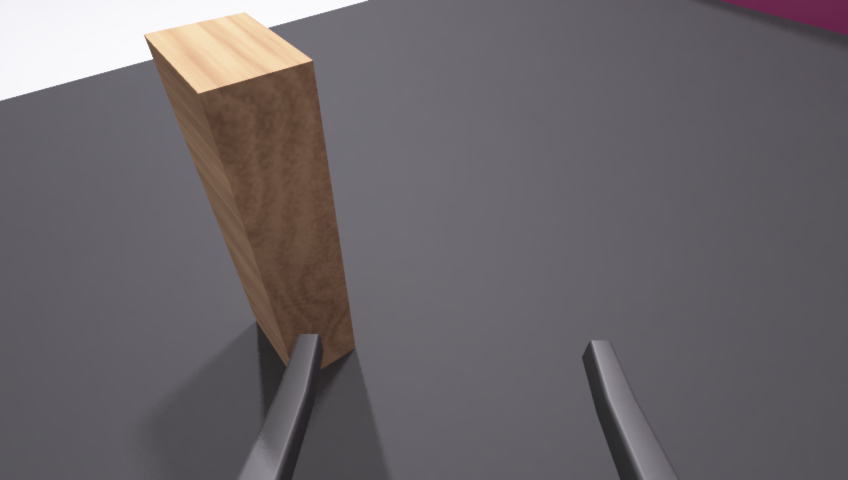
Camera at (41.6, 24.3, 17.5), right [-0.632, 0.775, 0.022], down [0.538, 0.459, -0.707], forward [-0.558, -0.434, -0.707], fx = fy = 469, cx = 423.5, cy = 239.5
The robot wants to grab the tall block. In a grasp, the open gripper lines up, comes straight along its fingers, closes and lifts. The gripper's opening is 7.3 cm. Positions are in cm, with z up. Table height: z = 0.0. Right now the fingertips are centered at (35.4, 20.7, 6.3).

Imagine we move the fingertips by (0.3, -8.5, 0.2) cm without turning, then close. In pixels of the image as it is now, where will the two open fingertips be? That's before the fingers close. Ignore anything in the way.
(147, 209) and (357, 215)

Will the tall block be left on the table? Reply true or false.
false

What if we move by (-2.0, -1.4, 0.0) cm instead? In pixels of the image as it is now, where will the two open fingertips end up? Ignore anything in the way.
(340, 275) and (572, 281)

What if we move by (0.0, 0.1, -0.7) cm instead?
(328, 359) and (583, 364)

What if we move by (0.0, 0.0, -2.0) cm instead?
(330, 380) and (568, 385)

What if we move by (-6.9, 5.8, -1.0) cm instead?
(613, 318) and (840, 323)

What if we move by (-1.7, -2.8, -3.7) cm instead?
(316, 327) and (509, 331)

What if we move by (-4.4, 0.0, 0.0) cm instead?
(423, 254) and (644, 260)

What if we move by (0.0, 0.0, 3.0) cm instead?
(304, 272) and (619, 280)
